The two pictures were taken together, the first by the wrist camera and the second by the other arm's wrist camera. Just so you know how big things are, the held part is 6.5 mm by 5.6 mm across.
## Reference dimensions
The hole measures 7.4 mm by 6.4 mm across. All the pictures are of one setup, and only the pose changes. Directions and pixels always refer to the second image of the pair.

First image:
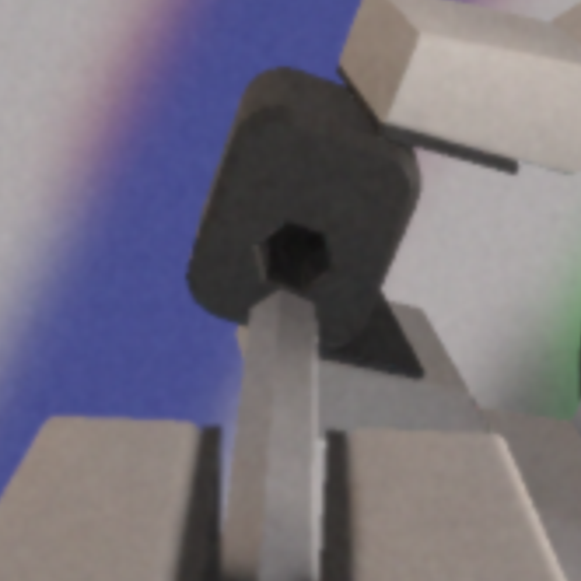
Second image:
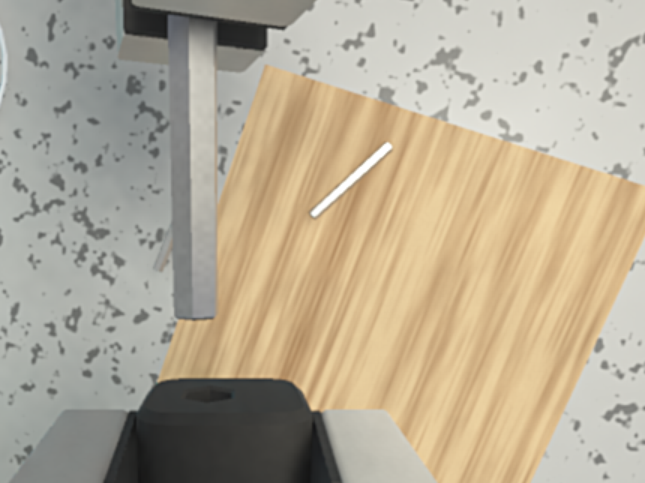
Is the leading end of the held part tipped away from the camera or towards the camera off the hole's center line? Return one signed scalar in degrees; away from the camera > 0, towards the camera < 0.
0.0
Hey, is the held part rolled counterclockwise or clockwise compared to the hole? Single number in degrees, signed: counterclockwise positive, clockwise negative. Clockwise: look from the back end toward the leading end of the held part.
-4.2
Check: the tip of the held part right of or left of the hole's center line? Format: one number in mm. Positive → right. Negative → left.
-1.6
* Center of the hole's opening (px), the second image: x=208, y=393

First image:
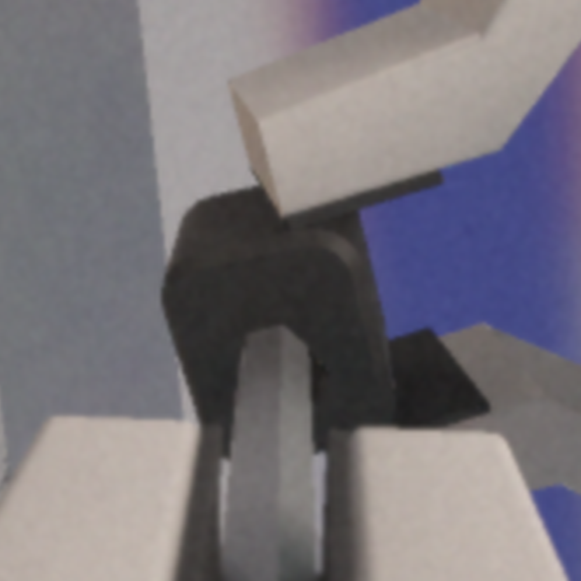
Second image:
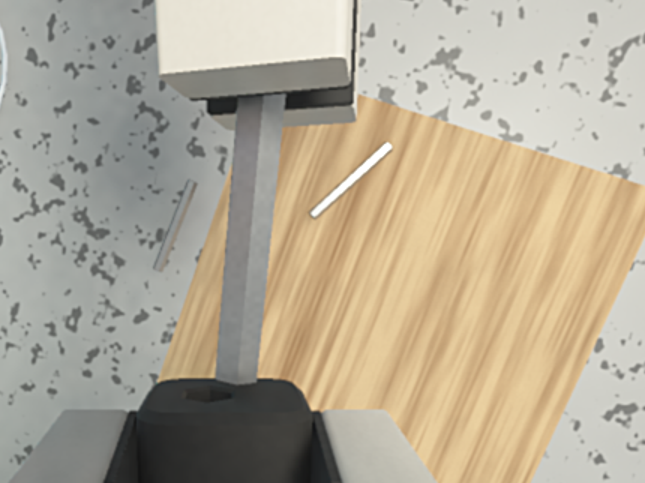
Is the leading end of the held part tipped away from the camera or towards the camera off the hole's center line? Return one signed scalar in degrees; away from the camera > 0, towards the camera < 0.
2.7
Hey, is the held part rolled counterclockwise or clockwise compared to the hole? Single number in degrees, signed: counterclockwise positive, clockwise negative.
3.2
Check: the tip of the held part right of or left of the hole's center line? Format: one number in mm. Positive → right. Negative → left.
3.7
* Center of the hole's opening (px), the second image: x=208, y=393

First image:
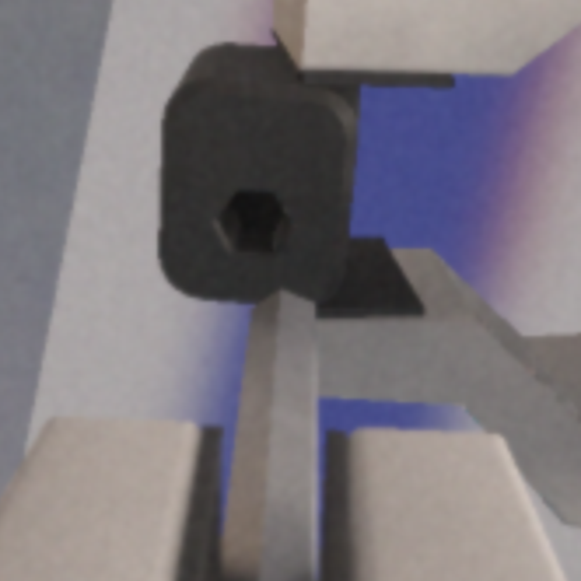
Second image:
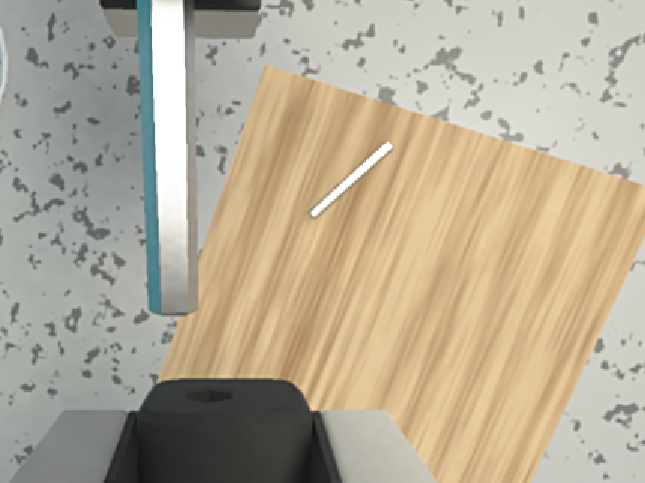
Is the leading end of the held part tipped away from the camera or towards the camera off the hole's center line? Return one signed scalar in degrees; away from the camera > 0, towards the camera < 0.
2.4
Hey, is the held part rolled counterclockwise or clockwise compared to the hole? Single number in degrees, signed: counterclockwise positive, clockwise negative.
-20.3
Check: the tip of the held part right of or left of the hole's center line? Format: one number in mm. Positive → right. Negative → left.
-4.5
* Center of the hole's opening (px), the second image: x=208, y=393

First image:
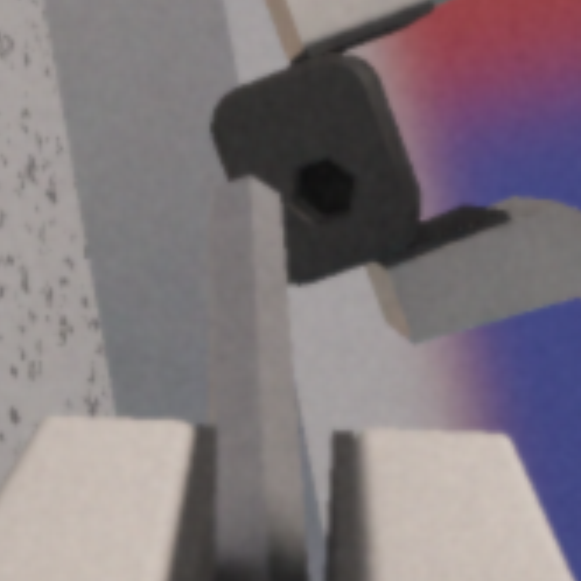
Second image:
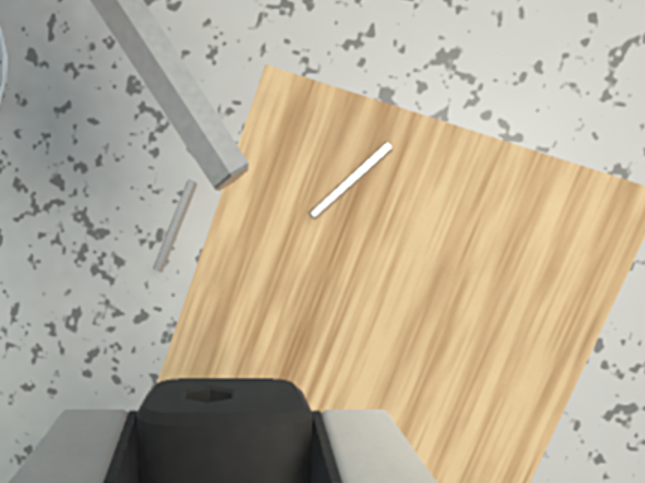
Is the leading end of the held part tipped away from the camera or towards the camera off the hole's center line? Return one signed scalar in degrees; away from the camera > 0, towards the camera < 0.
-4.4
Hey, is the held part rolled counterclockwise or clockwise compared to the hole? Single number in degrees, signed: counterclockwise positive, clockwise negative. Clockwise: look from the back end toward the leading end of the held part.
-2.9
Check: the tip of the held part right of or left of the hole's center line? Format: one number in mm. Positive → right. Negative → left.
3.5
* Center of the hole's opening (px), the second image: x=208, y=393

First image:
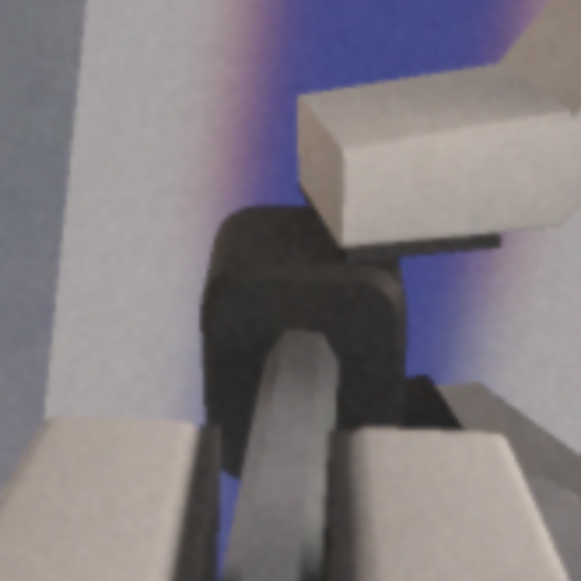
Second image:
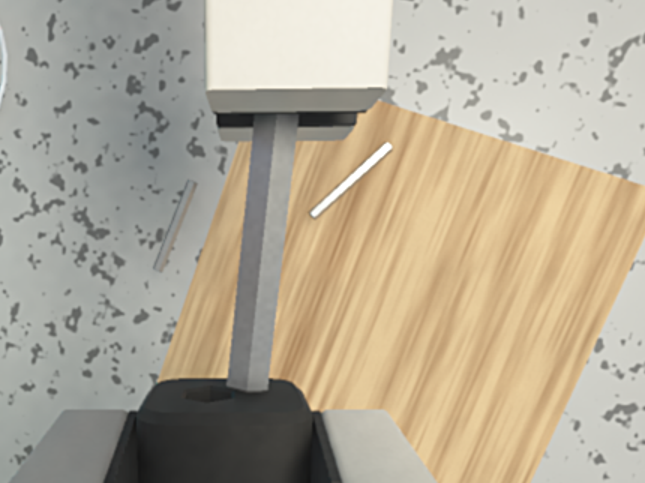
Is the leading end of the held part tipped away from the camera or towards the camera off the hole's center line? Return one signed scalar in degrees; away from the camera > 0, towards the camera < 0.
-1.9
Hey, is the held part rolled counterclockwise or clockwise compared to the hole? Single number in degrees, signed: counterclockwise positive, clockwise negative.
-2.5
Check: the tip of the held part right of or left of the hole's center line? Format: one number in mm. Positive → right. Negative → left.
5.3
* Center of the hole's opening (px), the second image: x=208, y=393
